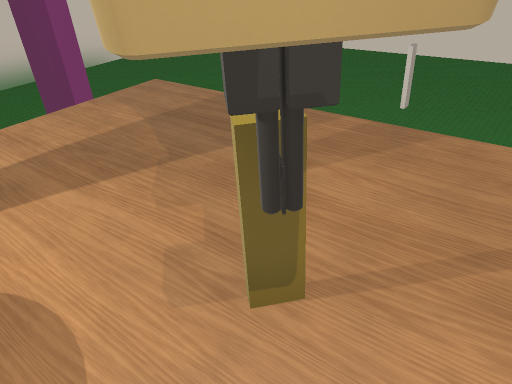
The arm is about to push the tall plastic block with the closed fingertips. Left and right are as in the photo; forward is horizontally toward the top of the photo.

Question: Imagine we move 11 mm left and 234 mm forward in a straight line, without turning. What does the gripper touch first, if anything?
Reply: The tall plastic block
